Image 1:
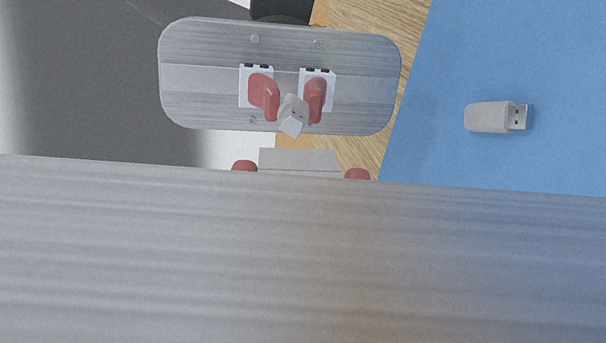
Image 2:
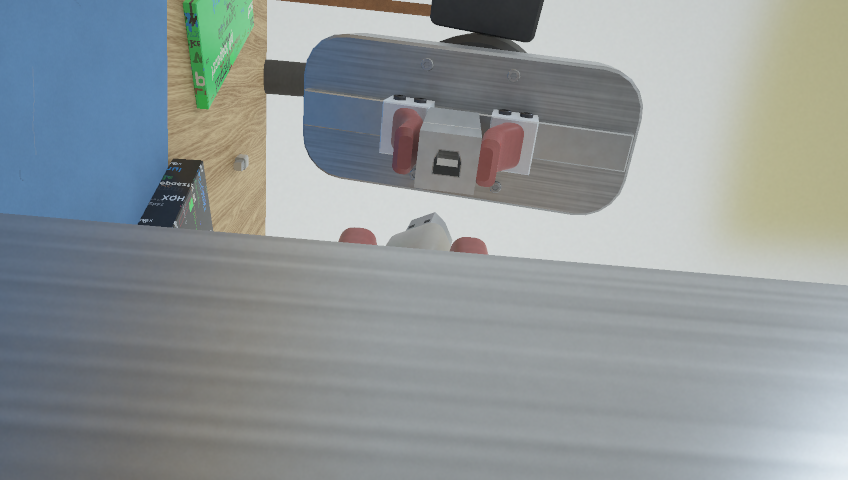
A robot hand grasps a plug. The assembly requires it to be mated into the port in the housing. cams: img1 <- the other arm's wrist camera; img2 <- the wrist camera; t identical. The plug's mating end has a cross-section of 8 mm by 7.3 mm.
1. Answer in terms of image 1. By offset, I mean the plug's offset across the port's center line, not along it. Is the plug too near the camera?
No
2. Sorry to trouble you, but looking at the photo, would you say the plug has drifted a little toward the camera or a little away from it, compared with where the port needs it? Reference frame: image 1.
away
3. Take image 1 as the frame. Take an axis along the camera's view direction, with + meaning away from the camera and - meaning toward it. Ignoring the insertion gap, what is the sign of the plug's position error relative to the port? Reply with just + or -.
+
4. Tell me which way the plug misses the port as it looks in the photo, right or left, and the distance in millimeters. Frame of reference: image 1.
Right, 1.5 millimeters
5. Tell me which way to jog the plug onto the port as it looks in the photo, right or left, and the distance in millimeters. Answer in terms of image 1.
Left, 1.5 millimeters
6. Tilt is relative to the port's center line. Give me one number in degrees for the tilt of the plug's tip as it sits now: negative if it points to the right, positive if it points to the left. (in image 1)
+5°
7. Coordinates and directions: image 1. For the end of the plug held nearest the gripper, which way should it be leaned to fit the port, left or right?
left
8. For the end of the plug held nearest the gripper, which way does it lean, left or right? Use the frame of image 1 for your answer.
right
